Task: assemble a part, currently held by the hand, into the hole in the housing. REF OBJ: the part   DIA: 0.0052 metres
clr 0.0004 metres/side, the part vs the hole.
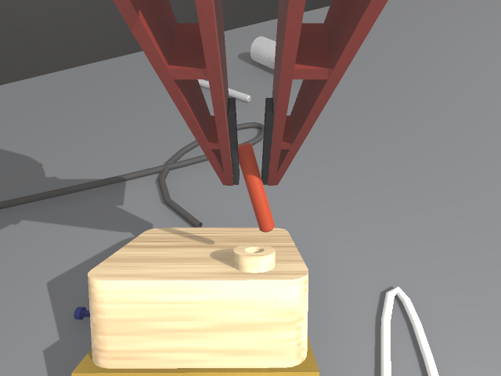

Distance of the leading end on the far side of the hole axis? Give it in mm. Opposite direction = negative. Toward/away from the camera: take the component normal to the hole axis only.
0.4

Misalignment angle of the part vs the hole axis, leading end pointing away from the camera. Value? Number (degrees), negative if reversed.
14
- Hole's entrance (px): (254, 249)
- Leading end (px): (267, 229)
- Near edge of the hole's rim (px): (254, 252)
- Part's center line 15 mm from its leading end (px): (255, 187)
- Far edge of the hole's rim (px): (254, 247)
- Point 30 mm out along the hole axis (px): (254, 158)
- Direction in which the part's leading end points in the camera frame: [0.27, 0.91, 0.32]
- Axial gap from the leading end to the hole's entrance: 6.9 mm
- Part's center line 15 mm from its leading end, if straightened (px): (267, 183)
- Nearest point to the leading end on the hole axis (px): (254, 229)
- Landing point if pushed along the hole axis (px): (267, 249)
